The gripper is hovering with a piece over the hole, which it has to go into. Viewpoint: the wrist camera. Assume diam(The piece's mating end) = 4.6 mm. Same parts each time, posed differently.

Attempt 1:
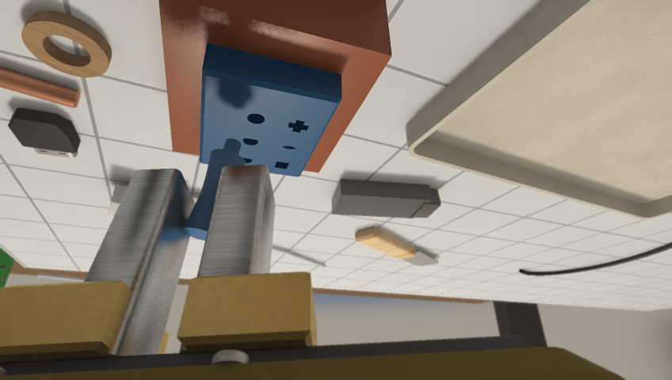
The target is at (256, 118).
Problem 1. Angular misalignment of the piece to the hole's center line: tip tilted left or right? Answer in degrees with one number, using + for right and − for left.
10
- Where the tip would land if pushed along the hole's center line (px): (236, 118)

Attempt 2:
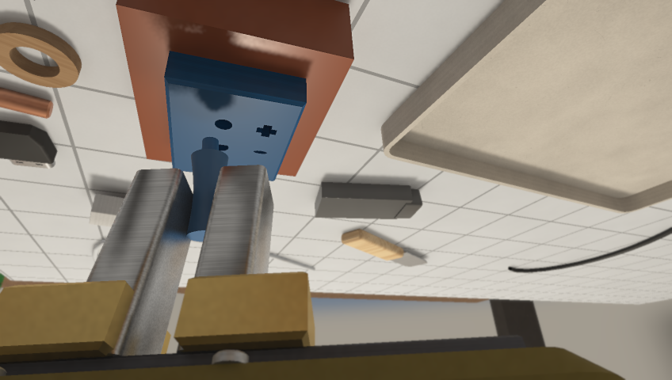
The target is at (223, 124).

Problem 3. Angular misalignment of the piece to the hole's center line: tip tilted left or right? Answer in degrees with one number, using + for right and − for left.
-4

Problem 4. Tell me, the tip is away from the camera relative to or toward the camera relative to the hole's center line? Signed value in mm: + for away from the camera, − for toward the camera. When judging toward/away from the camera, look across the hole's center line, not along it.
-2

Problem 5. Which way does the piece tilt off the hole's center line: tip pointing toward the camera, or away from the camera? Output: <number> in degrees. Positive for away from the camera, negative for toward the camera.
-2
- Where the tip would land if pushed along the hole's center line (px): (213, 119)

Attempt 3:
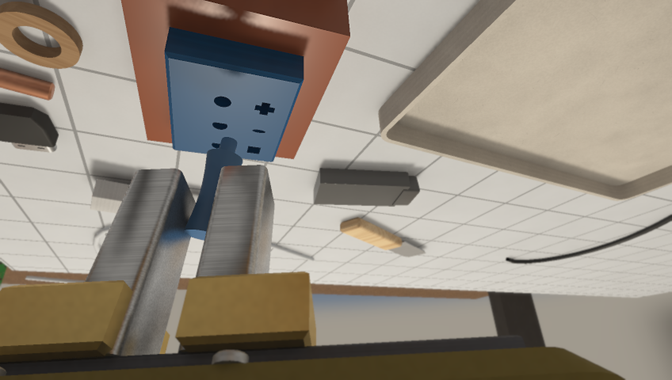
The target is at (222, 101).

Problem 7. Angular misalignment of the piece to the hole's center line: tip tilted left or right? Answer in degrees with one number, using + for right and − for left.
9

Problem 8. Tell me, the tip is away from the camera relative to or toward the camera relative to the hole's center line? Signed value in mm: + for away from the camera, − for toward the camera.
-2

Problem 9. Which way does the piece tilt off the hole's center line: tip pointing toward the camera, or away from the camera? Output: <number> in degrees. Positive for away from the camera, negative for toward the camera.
-5
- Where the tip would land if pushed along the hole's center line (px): (233, 98)

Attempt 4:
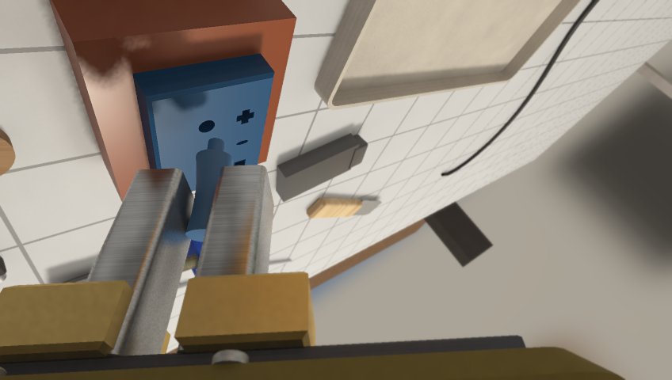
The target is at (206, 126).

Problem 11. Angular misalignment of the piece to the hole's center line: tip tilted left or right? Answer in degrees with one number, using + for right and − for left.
31

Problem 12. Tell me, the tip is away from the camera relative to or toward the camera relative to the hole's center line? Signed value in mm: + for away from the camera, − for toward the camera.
-4

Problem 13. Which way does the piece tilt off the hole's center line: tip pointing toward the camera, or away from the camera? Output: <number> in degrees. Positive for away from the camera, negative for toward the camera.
3
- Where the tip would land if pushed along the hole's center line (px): (202, 119)

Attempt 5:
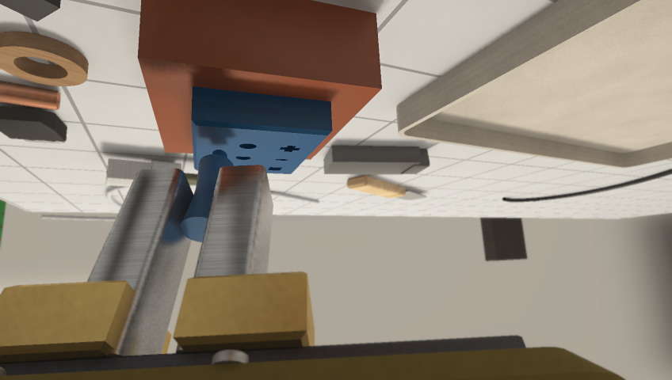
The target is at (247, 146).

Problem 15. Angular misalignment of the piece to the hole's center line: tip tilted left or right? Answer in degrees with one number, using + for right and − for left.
7

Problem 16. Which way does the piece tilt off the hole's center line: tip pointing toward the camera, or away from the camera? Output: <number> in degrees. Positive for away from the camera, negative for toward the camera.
33
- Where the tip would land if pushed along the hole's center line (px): (219, 146)

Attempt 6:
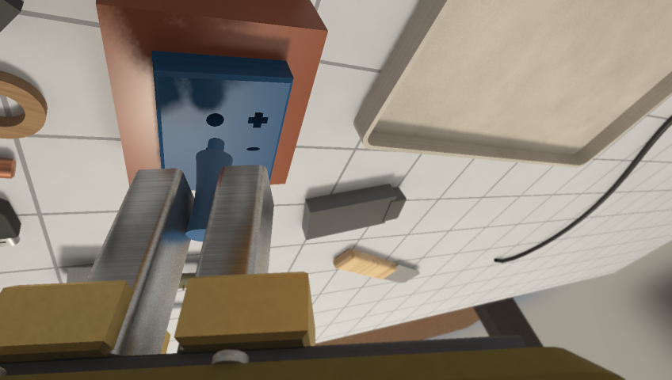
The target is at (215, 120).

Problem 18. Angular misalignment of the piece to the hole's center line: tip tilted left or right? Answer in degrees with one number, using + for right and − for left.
14

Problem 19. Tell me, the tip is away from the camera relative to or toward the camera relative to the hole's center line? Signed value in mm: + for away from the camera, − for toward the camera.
1

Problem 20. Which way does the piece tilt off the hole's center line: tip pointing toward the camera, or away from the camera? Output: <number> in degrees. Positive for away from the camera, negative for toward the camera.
-12
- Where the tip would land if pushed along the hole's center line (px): (212, 122)
